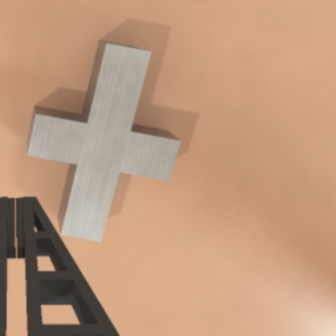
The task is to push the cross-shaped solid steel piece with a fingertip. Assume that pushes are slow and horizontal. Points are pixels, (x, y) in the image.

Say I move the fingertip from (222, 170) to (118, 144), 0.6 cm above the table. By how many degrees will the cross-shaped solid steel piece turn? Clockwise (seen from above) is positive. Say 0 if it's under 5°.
0
